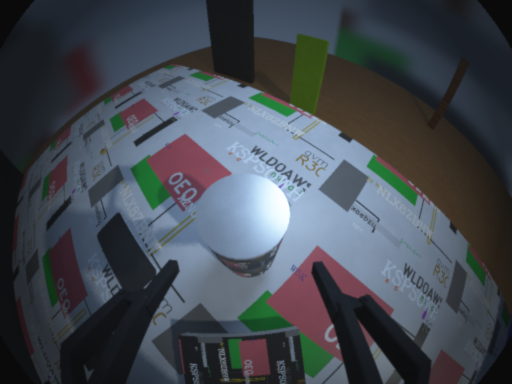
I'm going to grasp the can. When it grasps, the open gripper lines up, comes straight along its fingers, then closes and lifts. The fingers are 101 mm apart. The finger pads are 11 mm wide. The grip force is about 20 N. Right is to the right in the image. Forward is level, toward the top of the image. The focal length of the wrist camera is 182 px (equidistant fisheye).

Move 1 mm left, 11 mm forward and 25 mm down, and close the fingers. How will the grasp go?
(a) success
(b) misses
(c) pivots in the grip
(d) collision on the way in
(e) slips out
e

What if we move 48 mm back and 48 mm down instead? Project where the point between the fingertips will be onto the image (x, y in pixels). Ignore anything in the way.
(246, 324)

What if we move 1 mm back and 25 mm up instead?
(240, 266)
